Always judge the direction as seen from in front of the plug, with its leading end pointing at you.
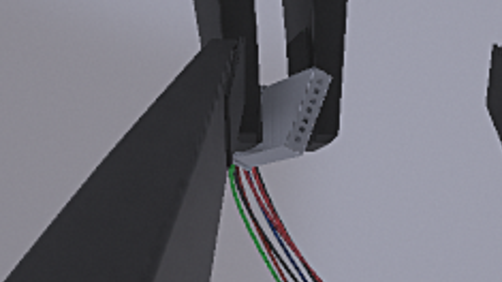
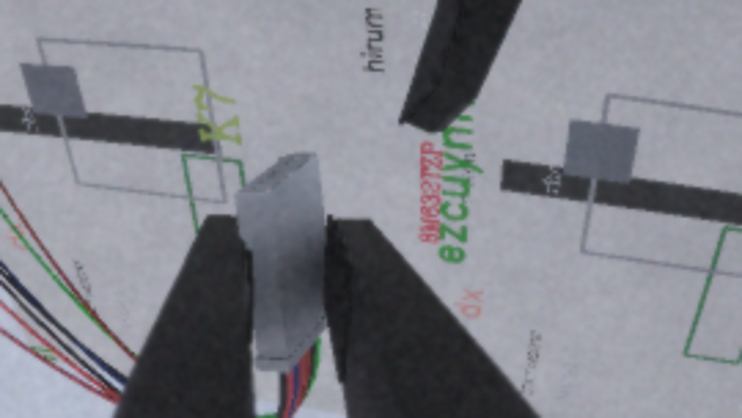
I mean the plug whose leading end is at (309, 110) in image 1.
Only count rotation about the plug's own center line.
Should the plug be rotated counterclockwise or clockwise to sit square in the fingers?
counterclockwise
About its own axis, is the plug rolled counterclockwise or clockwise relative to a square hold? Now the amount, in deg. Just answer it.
clockwise, 25.5°
